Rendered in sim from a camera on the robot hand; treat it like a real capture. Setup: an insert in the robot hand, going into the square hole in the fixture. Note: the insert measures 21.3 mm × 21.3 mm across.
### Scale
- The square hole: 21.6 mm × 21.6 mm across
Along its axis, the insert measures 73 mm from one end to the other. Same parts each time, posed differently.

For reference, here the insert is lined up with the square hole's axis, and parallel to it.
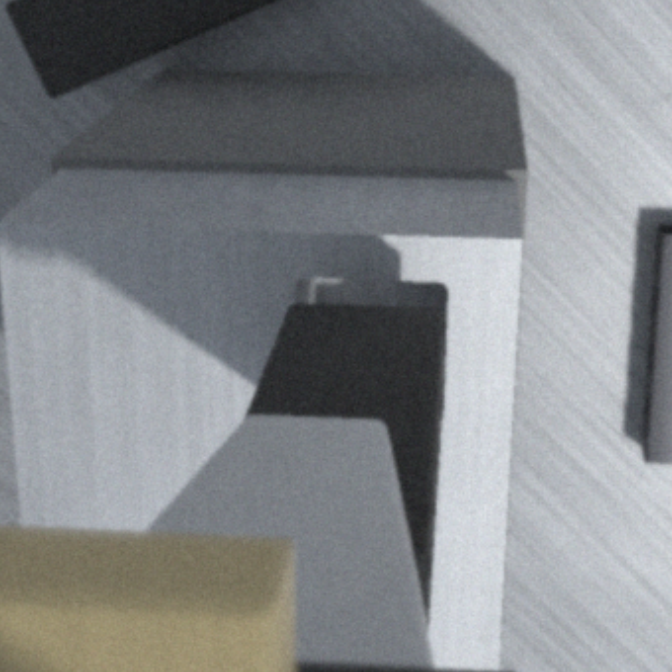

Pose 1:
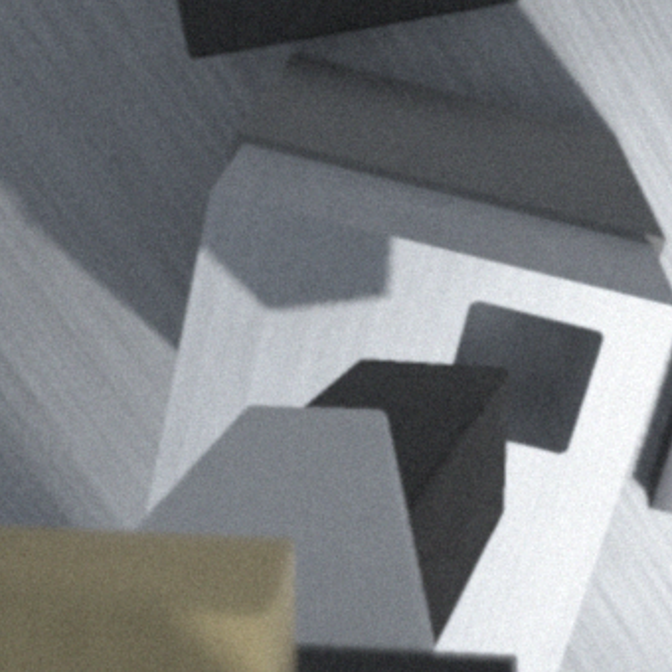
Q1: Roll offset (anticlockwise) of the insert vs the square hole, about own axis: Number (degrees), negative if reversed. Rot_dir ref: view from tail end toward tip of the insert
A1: 14
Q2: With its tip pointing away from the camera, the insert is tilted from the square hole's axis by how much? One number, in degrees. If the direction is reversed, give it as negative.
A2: 8
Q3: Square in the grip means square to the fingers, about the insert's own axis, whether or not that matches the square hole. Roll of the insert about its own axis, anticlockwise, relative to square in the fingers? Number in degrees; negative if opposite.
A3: 2
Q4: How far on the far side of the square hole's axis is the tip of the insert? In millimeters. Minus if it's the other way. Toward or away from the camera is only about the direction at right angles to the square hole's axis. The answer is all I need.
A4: -4
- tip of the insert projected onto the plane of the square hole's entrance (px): (435, 359)

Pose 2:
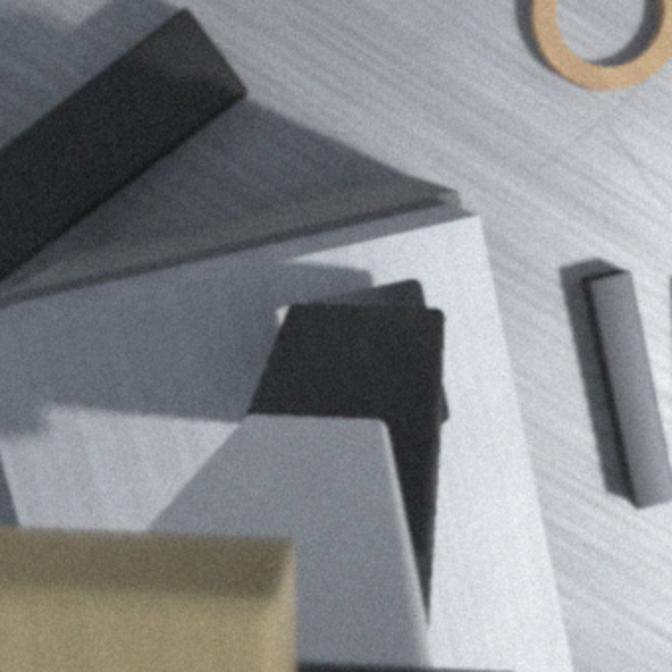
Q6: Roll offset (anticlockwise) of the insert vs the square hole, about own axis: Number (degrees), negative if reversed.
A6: -13
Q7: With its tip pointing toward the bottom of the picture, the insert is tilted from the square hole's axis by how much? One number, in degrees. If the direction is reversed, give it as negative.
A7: -11
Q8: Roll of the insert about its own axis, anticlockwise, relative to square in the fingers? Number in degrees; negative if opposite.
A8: 0
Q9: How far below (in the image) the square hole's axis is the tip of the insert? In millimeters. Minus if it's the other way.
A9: 0
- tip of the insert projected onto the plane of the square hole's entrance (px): (361, 367)

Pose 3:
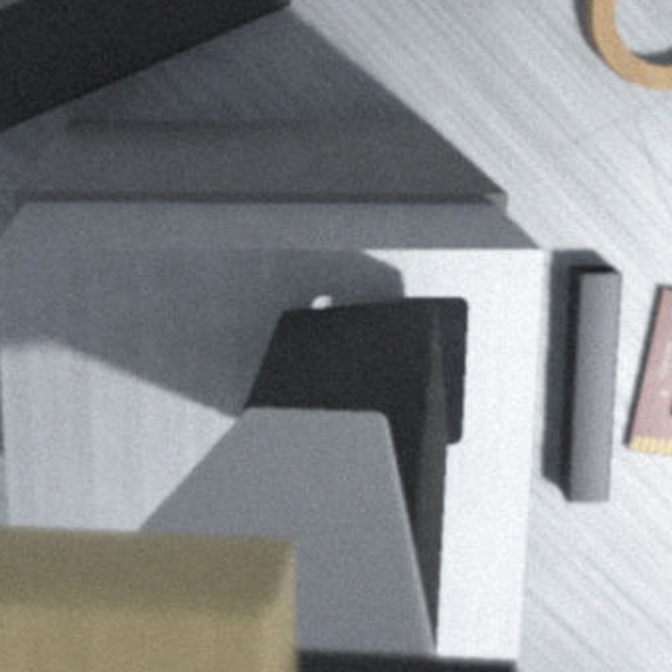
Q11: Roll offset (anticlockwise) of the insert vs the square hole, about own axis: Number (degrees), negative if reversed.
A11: 7
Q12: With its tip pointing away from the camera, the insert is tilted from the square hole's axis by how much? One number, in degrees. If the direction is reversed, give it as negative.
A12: 0
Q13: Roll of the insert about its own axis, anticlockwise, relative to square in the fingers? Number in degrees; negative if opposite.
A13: 6
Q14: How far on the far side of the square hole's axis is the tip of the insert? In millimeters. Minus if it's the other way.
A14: -2
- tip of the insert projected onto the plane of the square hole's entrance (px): (362, 369)

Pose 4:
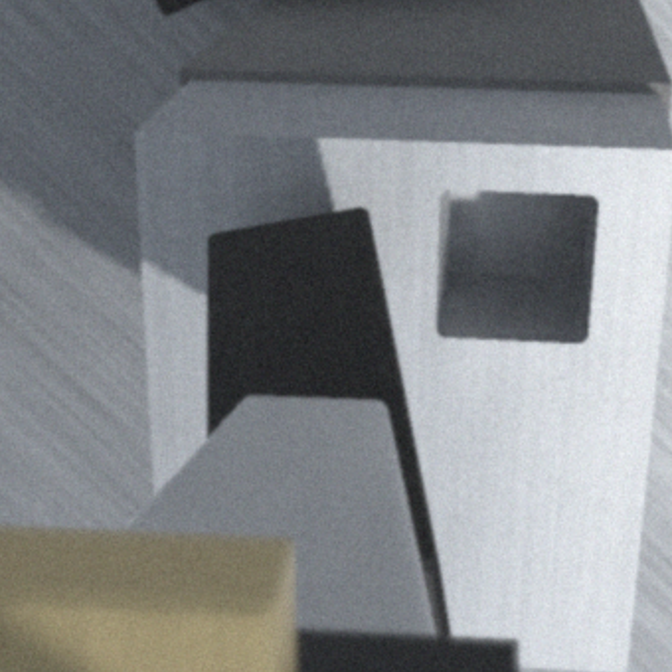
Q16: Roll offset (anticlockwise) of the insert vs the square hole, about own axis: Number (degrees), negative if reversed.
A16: 9
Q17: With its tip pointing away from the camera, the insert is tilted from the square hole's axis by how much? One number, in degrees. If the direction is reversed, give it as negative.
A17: -7
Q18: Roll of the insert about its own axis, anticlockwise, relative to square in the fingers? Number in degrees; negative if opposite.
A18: 11
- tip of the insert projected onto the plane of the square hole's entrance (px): (315, 257)

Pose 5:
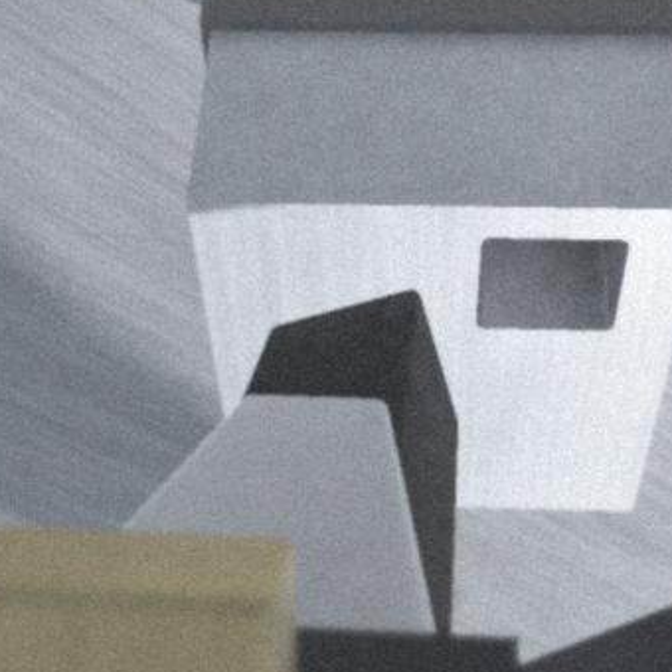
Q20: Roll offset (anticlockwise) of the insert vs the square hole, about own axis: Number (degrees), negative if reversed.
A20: 18
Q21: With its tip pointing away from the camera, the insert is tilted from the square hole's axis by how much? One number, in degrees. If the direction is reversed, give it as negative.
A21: 34
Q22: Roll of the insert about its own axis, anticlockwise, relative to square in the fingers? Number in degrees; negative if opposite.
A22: 18
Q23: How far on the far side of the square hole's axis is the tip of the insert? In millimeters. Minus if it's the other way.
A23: -11
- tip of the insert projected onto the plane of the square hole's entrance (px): (372, 235)

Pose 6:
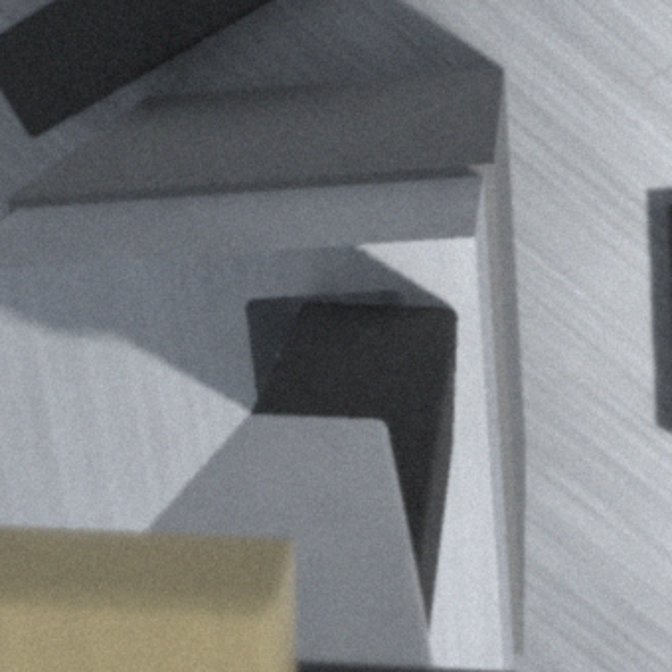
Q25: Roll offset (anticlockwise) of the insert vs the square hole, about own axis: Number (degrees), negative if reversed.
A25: -6
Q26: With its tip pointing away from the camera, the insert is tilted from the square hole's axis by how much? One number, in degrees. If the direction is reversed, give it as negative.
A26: 0
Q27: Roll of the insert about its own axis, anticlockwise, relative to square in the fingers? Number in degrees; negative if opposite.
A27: 0
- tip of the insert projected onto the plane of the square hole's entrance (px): (378, 376)

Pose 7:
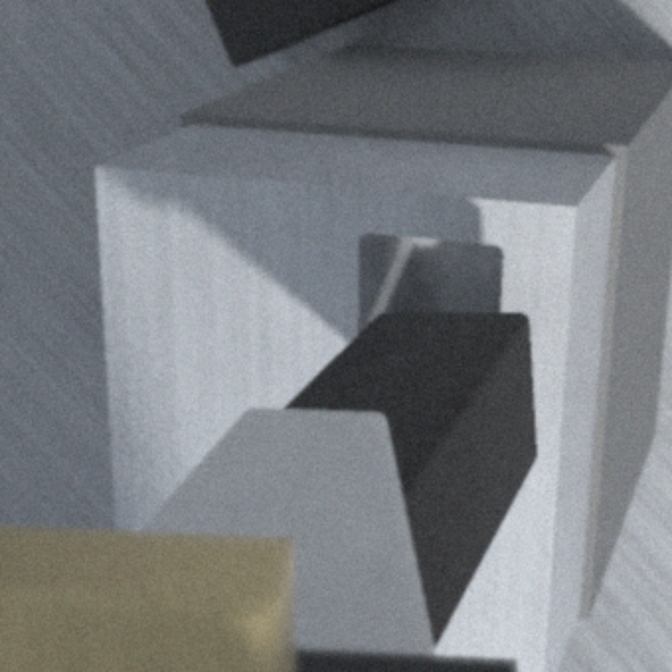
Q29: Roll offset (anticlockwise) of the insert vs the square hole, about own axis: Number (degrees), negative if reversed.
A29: 7
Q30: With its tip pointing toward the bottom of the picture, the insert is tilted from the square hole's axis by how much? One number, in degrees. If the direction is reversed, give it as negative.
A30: 0
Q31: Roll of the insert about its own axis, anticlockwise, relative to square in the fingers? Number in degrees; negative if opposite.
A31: 7
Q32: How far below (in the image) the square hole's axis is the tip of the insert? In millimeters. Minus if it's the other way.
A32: 4
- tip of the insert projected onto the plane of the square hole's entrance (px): (489, 342)
